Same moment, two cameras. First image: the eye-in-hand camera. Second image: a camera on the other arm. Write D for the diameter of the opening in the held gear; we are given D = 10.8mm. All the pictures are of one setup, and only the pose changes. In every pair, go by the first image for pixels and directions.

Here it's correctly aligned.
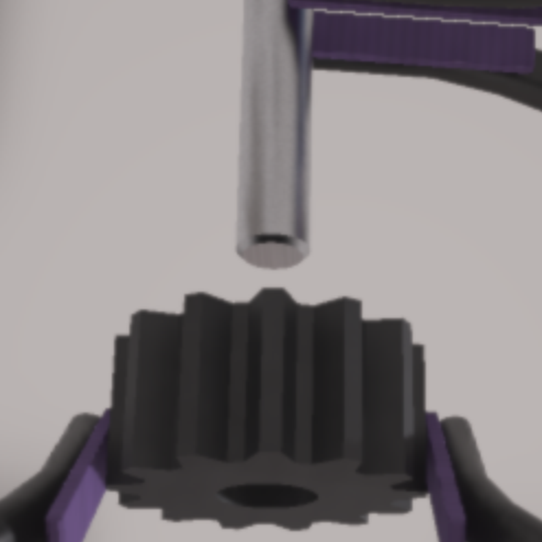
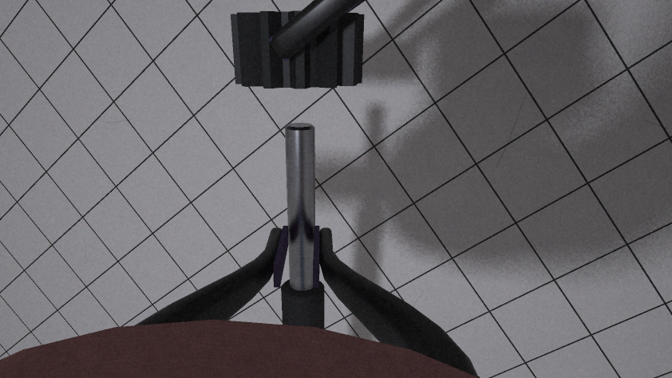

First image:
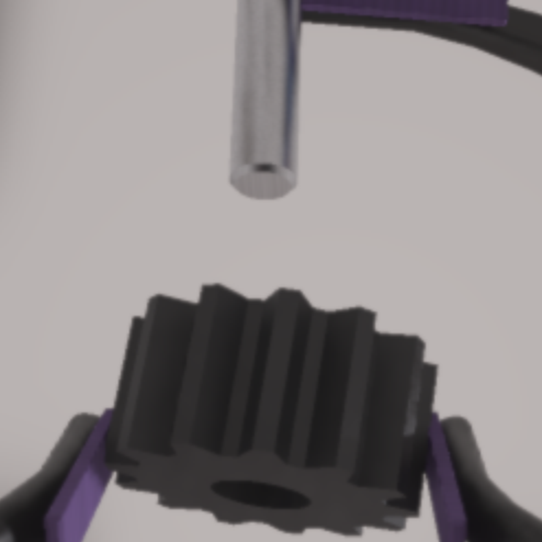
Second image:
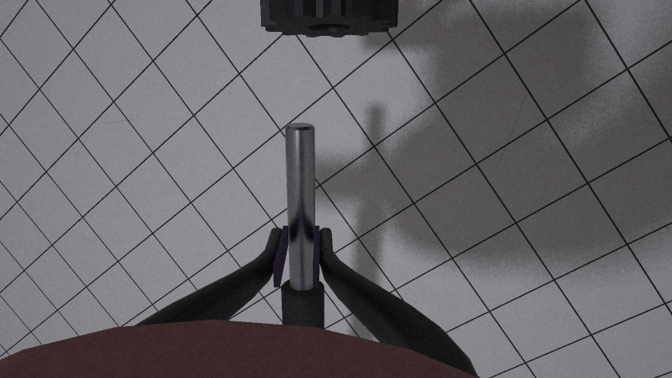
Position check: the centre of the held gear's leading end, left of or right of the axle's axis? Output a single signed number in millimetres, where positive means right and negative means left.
3.1

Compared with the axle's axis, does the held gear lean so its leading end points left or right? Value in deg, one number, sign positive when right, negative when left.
7.4

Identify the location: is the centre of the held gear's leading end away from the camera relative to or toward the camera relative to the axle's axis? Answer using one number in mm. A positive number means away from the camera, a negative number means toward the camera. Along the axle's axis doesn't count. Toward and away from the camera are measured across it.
-8.1
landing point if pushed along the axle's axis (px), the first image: (290, 152)
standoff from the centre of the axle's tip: 24.7 mm
